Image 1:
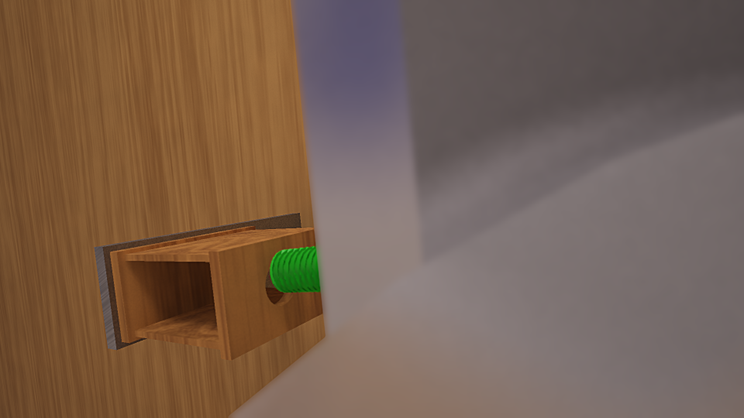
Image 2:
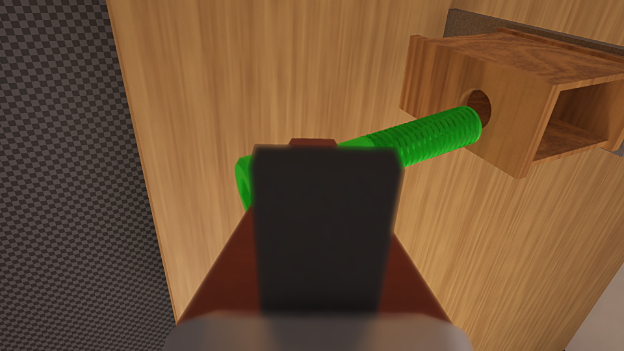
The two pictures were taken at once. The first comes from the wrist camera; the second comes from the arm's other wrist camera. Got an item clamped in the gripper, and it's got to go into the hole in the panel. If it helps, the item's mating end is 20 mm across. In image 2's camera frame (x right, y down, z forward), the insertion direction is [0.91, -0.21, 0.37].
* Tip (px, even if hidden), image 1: (284, 271)
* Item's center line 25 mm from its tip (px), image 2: (427, 137)
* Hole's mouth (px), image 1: (281, 283)

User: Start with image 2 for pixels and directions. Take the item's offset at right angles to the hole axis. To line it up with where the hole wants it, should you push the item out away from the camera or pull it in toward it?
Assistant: Pull in
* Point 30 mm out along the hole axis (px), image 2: (425, 118)
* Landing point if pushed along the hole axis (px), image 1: (276, 270)
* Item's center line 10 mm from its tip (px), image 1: (301, 270)

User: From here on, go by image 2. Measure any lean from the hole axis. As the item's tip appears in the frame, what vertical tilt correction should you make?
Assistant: Tip tilted down

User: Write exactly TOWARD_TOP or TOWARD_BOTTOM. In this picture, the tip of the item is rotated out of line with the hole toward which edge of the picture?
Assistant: TOWARD_TOP
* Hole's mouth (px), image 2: (474, 109)
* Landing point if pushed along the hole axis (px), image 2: (474, 123)
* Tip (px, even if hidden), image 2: (466, 124)
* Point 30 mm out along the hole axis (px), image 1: (334, 285)

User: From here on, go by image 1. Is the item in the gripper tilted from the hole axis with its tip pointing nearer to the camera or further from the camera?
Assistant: Further

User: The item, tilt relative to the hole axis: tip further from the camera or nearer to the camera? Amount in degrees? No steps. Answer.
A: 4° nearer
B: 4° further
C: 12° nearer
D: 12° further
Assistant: B
